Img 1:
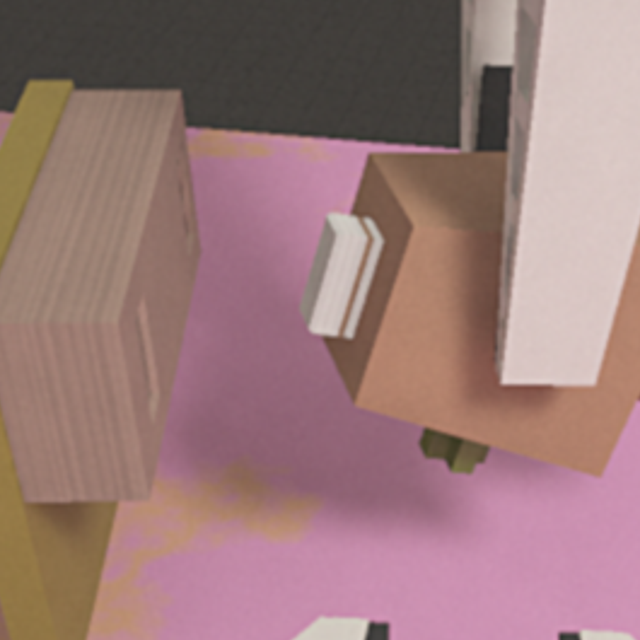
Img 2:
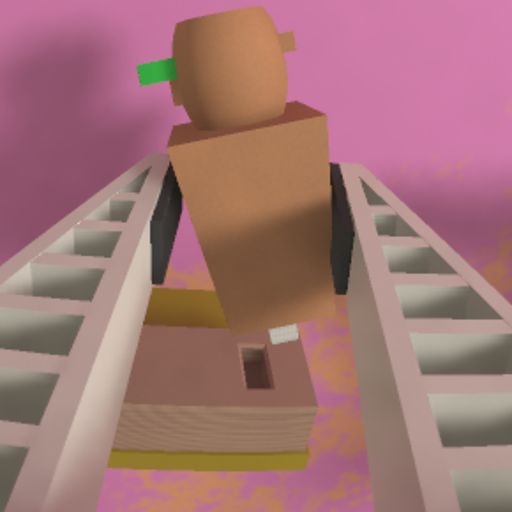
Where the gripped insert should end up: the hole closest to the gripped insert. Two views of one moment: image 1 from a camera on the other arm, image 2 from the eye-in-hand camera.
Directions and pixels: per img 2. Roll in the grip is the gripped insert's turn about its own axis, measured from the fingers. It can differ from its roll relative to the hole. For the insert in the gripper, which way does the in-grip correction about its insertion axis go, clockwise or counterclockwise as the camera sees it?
clockwise

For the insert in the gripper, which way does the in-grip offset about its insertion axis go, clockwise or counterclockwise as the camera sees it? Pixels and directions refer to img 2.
counterclockwise

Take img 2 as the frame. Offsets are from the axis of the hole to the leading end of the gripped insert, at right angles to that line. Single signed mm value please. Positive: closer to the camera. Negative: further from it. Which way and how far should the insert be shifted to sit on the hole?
-13.5

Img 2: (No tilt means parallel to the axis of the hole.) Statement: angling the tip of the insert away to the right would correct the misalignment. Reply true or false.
false

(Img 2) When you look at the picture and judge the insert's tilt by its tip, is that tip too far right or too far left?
The tip is too far right.

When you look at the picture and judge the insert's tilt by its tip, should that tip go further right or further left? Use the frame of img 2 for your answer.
The tip should go further left.

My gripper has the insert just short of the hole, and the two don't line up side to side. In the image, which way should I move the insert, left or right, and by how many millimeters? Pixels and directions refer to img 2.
Left, 4.3 mm

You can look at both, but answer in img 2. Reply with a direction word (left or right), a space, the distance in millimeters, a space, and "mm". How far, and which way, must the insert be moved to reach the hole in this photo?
left 4.3 mm

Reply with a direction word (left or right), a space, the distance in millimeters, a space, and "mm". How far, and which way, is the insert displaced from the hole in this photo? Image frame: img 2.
right 4.3 mm

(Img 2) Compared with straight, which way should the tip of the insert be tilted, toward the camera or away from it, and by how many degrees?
Away from the camera, 15°

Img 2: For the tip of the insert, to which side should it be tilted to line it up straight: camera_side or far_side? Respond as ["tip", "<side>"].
["tip", "far_side"]
